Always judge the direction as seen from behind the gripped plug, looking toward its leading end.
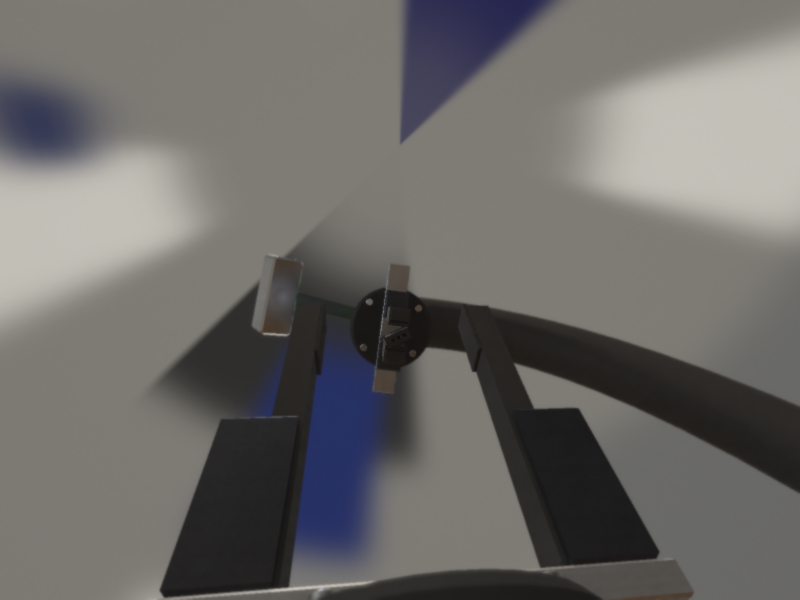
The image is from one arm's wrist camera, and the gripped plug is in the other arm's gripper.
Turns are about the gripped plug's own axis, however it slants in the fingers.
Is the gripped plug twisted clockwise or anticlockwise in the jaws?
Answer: clockwise
